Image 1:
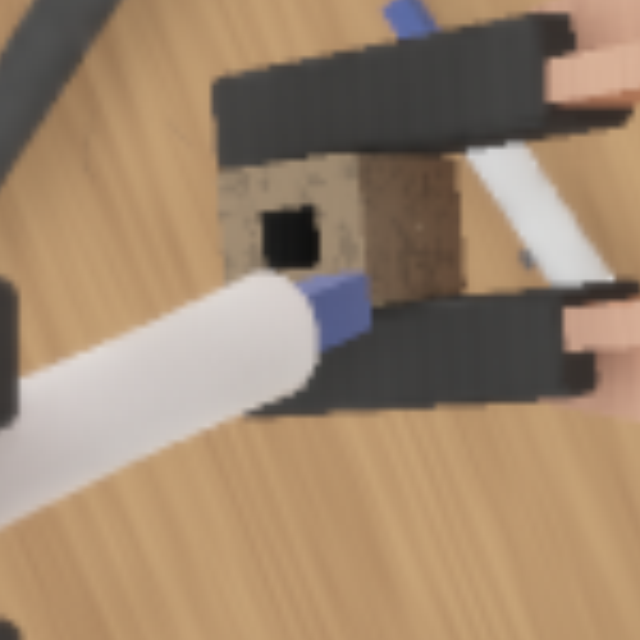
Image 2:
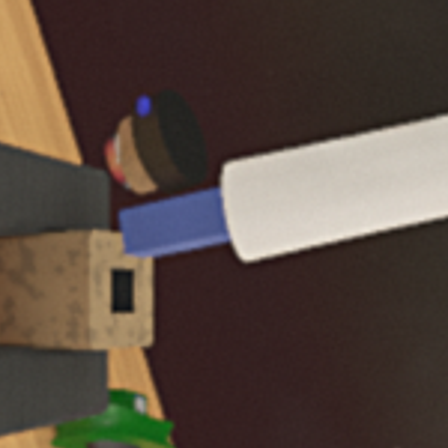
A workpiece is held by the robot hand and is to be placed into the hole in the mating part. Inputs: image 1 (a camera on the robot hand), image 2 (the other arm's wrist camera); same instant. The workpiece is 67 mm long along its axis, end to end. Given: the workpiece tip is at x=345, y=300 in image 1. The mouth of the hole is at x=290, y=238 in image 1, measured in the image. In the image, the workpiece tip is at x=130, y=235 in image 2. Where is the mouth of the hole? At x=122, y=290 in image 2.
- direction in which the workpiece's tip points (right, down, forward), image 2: [-0.86, 0.16, 0.49]
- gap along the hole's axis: 5.3 mm
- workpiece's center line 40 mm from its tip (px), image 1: x=52, y=432
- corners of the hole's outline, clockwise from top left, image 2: x=109, y=267, x=134, y=268, x=134, y=313, x=109, y=313
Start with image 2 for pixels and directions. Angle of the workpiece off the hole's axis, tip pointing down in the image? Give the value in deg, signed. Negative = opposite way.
8.9
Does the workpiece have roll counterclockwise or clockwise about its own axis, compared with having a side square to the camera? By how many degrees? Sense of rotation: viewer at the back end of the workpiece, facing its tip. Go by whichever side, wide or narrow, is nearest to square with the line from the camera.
Can't tell exactly from this view: probably between 31.0 degrees clockwise and 2.0 degrees counterclockwise. A closer look or another angle would help.
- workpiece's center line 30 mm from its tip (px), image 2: x=437, y=168
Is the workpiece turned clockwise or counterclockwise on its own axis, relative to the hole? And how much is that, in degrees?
Unclear from this view: somewhere between 6.0 degrees clockwise and 25.0 degrees counterclockwise. I'd look again from closer, or from another side.
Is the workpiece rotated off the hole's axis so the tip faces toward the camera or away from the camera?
toward
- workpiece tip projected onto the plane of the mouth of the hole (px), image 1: x=370, y=297
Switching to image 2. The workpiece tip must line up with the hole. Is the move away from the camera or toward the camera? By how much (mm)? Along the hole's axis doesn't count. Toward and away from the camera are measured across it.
away, 6.4 mm
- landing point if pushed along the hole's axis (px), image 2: x=88, y=237
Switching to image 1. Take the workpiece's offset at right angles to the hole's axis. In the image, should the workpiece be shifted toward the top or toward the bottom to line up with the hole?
Toward the top
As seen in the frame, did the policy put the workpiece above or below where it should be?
Below
